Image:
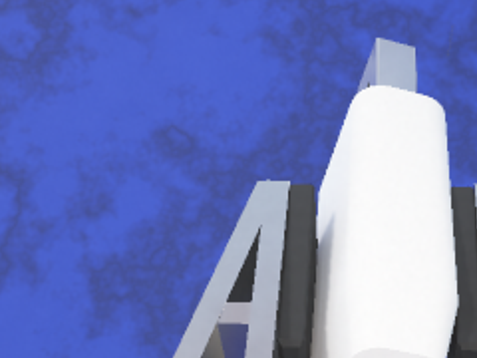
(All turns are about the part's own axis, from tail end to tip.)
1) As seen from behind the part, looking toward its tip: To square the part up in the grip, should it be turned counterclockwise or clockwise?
counterclockwise
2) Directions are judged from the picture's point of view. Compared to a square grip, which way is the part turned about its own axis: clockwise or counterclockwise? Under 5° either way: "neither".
clockwise
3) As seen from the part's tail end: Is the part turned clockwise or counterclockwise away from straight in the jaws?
clockwise
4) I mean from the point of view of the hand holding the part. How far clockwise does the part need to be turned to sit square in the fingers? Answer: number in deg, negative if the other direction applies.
-16
